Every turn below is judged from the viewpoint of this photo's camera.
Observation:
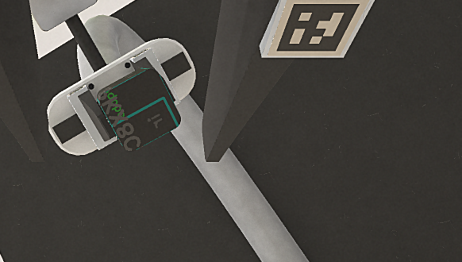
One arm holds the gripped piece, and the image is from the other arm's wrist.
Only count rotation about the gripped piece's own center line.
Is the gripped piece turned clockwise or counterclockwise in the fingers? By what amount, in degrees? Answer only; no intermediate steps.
1.7 degrees clockwise
